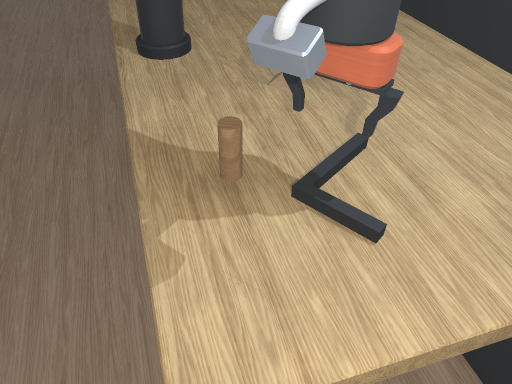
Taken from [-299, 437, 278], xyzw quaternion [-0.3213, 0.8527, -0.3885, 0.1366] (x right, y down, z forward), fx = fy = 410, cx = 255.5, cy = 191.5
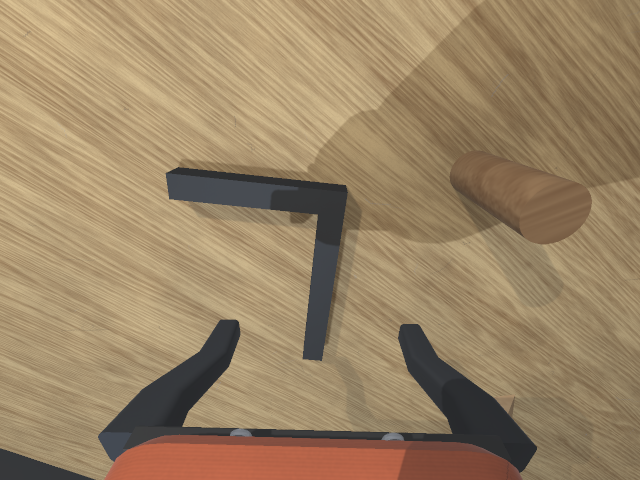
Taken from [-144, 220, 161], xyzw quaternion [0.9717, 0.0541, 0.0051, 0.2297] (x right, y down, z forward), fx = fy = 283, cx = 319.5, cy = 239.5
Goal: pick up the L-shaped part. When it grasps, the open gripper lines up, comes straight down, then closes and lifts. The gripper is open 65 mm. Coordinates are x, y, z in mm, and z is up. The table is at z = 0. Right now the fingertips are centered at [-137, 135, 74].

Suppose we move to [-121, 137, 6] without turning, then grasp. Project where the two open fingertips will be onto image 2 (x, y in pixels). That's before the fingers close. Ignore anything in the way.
[294, 249] and [398, 252]

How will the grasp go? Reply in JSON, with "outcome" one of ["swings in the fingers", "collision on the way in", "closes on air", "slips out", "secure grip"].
{"outcome": "secure grip"}
